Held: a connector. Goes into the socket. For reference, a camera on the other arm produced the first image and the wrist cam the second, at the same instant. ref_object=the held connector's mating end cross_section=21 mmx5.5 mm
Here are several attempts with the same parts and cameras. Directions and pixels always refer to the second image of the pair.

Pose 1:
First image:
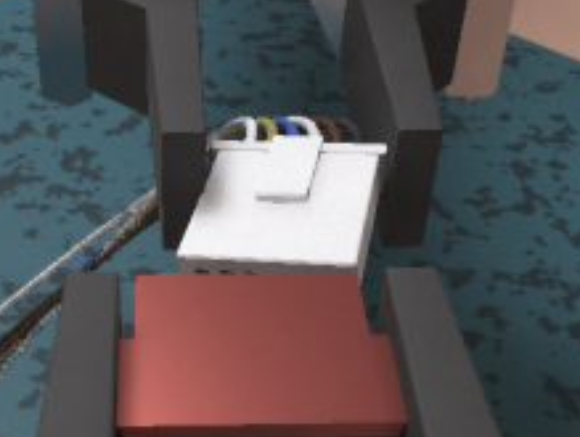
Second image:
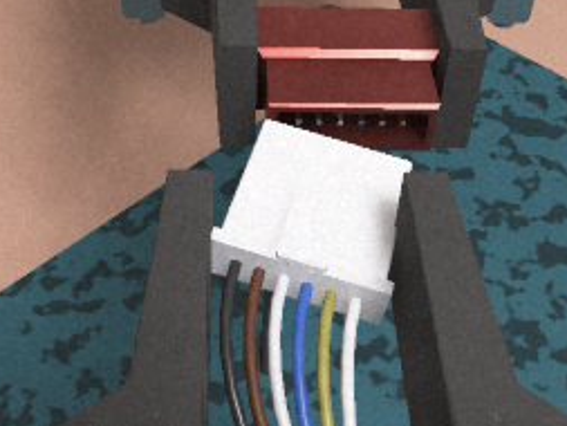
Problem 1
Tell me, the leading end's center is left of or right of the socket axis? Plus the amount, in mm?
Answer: left, 2.8 mm

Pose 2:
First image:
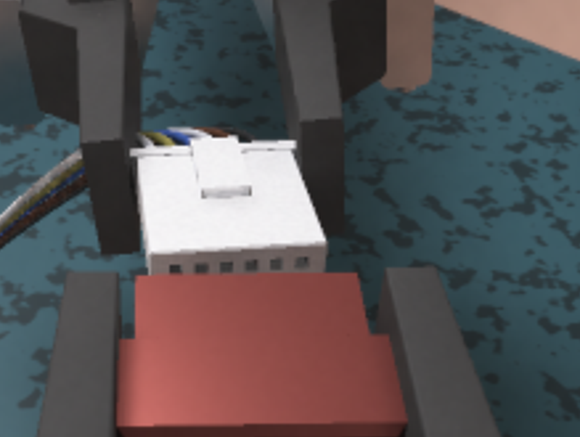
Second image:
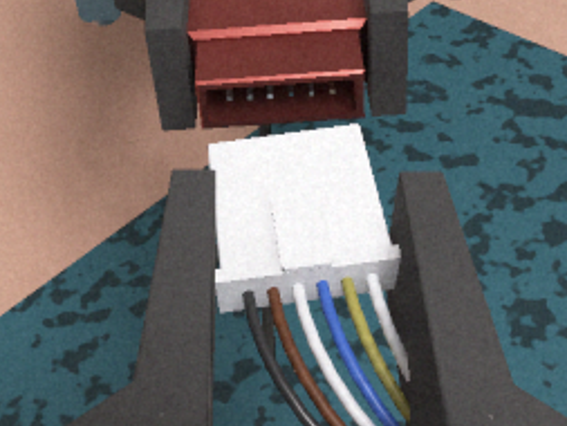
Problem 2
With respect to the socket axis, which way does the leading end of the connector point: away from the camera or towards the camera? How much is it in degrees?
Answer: towards, 5.8°
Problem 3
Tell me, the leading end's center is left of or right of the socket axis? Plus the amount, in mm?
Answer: right, 0.2 mm

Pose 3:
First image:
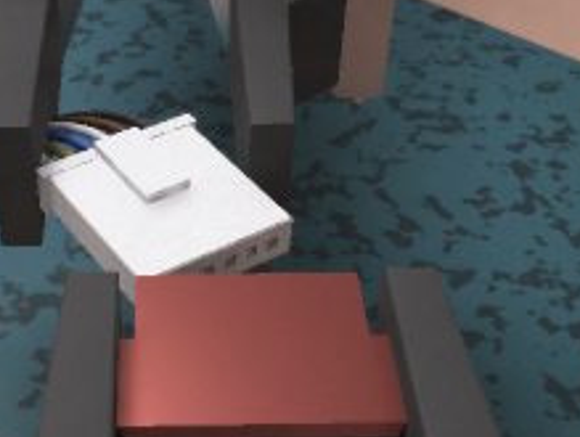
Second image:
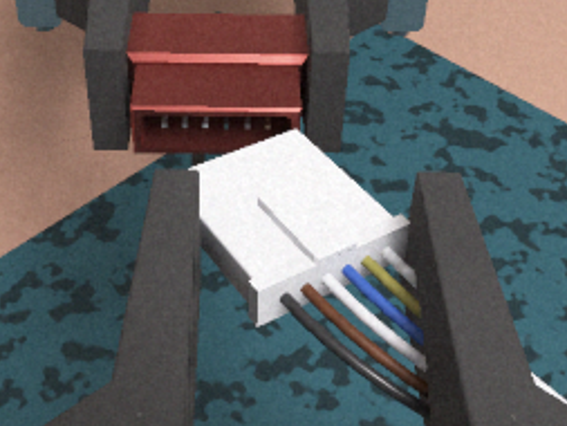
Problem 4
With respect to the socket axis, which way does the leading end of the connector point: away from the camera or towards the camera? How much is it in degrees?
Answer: away, 2.3°
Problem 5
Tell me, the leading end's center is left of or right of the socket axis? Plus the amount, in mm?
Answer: right, 2.5 mm

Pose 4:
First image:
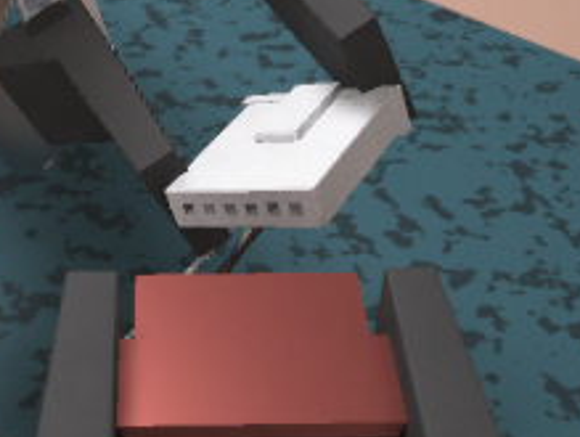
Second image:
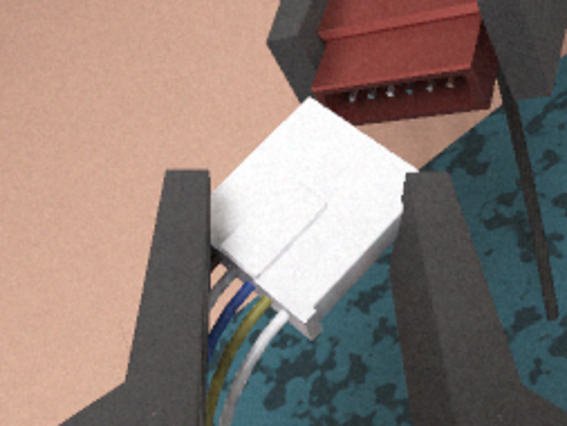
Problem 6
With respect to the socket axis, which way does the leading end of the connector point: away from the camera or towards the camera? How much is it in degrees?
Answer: towards, 18.2°
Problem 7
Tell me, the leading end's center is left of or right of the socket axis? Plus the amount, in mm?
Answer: left, 1.9 mm

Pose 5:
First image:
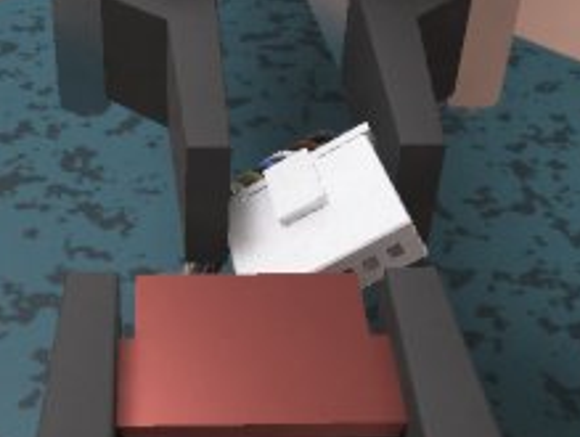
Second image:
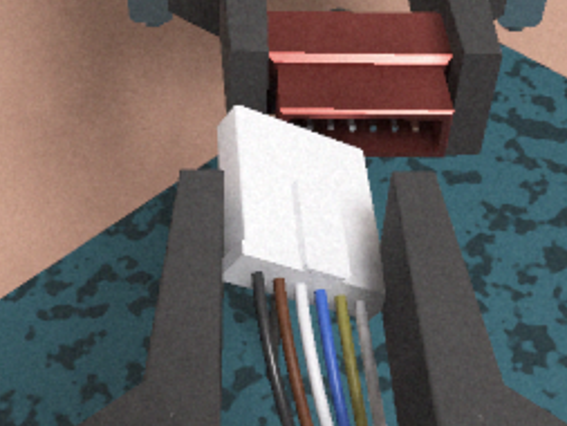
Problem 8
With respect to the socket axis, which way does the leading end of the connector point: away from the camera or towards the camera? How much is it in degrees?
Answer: towards, 9.8°
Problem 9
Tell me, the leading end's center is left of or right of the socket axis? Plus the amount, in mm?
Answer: left, 10.1 mm

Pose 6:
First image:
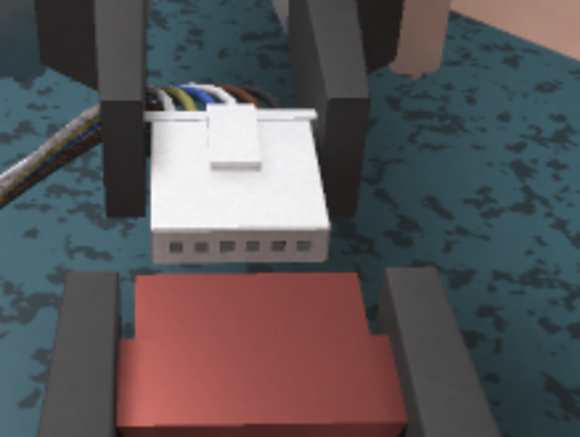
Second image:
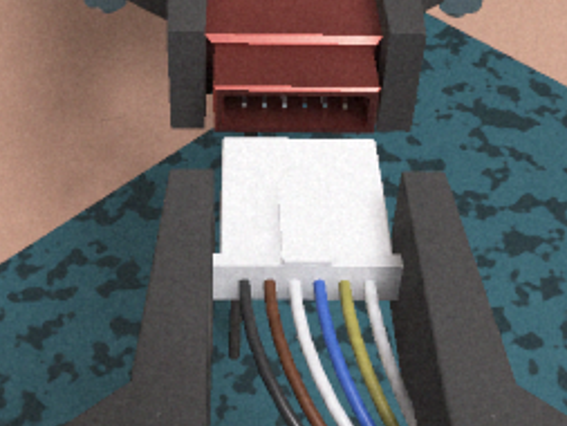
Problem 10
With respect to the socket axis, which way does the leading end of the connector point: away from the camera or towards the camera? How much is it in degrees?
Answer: 0.0°
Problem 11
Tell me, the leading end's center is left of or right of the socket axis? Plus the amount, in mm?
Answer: 0.0 mm
